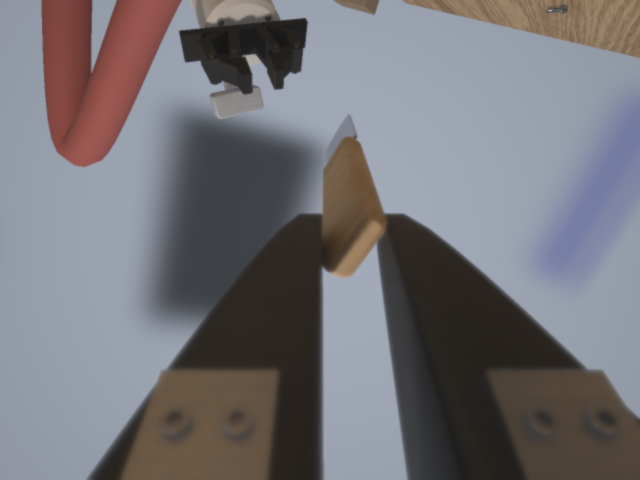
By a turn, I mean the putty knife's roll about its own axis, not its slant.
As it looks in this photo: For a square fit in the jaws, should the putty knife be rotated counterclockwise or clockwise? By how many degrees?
counterclockwise, 31°
